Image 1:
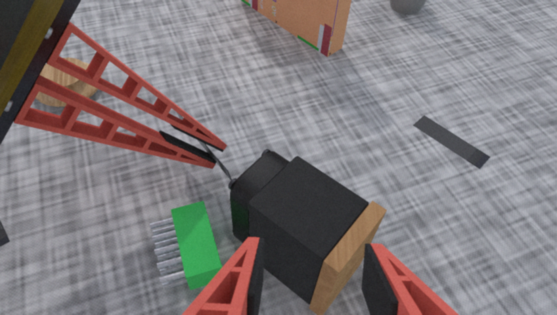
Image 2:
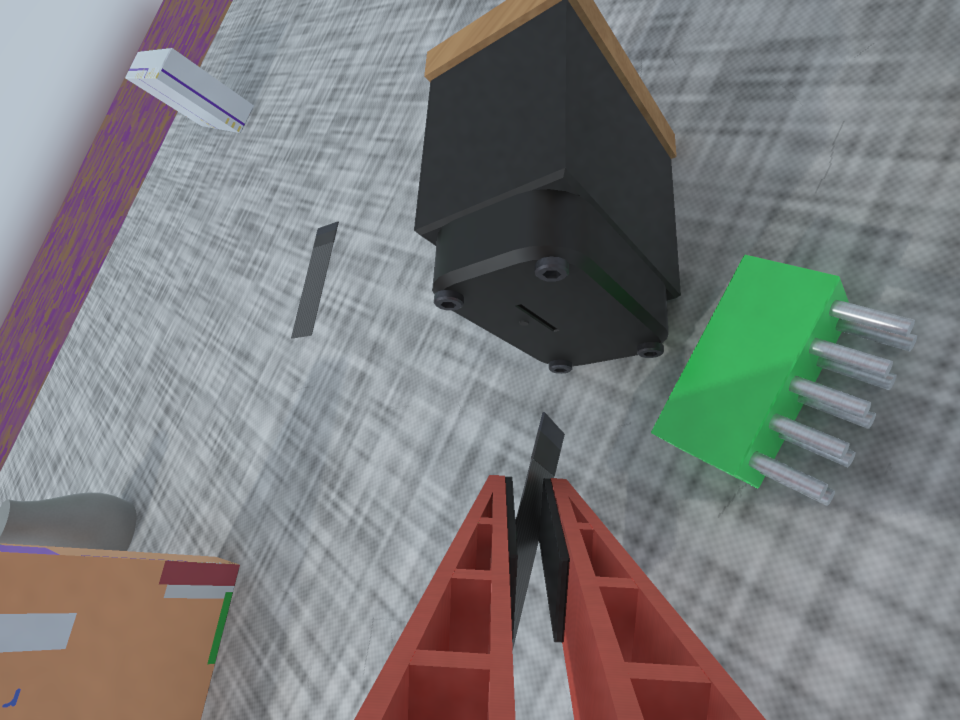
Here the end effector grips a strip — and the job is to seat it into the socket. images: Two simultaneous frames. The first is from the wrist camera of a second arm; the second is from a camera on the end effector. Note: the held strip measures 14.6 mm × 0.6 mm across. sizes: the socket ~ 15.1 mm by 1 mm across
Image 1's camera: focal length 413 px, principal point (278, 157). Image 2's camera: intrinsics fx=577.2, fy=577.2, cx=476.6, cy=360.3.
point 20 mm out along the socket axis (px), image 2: (536, 408)
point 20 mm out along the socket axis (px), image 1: (226, 167)
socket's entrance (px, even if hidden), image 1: (254, 187)
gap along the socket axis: 20.4 mm
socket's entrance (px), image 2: (538, 318)
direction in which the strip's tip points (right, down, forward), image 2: [0.27, -0.91, 0.32]
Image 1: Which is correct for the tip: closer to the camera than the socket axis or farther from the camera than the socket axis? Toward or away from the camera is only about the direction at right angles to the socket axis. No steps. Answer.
farther
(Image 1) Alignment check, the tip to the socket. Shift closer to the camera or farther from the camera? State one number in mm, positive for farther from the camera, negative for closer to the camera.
-10.4
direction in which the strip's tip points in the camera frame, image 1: [0.64, 0.69, -0.34]
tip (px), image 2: (554, 423)
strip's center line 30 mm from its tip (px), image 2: (519, 563)
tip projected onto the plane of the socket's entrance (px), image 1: (256, 195)
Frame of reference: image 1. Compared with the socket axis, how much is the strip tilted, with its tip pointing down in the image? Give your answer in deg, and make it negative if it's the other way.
12
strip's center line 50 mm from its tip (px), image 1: (181, 118)
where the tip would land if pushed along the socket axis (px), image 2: (555, 337)
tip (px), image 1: (229, 175)
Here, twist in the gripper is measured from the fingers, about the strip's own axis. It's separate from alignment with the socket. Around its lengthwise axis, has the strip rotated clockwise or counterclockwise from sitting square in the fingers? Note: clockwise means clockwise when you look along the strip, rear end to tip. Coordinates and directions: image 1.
counterclockwise
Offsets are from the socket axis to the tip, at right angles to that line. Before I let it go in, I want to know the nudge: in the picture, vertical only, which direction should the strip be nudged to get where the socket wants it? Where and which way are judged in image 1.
Up
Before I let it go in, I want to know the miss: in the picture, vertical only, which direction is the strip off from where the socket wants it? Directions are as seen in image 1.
Down
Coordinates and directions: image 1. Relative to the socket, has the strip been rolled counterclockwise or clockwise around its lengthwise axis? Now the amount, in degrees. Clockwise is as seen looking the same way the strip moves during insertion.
clockwise, 13°
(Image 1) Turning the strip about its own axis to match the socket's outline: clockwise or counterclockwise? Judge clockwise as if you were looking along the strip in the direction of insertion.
counterclockwise
